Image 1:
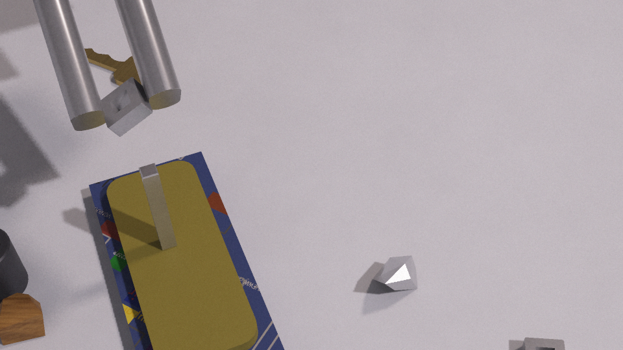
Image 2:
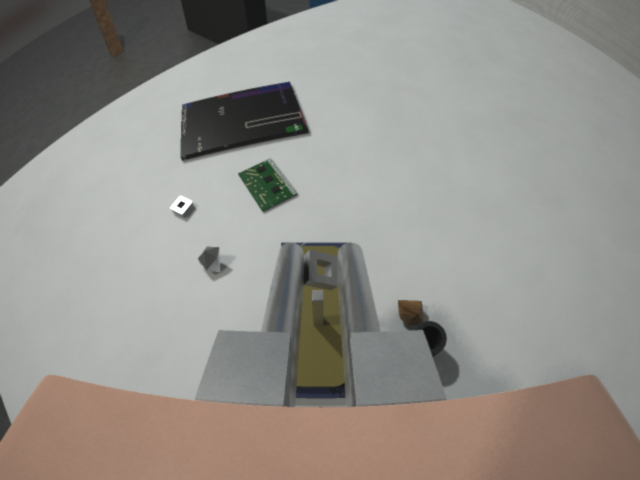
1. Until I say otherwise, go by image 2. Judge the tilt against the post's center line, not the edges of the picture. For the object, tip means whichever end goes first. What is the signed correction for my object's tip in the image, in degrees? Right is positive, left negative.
27.6°
